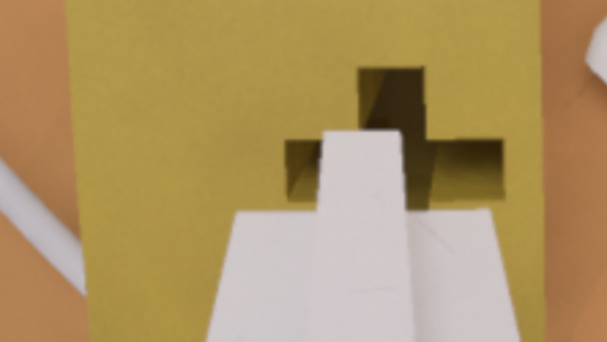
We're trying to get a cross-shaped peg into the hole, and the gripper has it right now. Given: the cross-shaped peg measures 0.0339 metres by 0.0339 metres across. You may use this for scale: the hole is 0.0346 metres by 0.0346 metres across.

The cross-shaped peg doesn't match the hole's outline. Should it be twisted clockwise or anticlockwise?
anticlockwise
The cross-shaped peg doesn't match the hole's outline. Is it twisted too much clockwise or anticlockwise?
clockwise
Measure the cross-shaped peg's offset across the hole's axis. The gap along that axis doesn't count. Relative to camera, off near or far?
Far
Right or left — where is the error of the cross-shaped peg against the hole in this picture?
Left
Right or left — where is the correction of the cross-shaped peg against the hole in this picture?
Right
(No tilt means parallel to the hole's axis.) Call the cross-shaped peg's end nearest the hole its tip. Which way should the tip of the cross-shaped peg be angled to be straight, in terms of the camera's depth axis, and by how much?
Away from the camera, 3.8°
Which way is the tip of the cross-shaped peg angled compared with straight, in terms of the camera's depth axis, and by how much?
Toward the camera, 3.8°
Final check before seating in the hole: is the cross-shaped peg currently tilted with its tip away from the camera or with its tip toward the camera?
It is tilted with its tip 3.8° toward the camera.
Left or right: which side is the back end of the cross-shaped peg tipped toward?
Right
